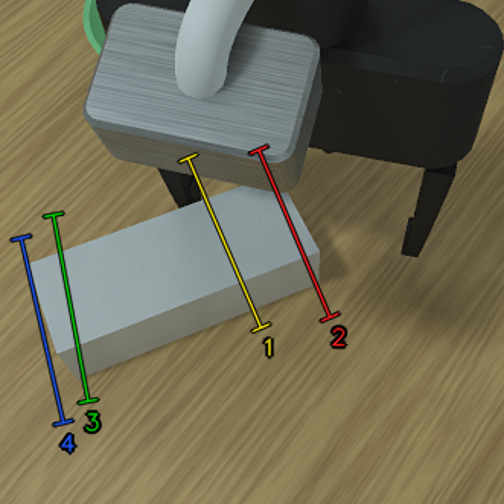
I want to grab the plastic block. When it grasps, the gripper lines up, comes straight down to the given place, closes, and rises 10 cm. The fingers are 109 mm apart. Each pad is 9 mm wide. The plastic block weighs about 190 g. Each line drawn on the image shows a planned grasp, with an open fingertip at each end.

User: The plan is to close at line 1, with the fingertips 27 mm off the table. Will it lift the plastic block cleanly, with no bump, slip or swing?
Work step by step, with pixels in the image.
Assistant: Open fingertips: (188, 158) and (261, 327)
Way in: clear.
The fingers overlap it by 4 mm from their tips.
Width at the pads: 52 mm
Once gripped, the pads press on it head-on.
Weight: about 190 g
Center of mass: (179, 274), 26 mm horizontally from the middle of where it's gripped
The pads can hold that.
Answer: Yes.
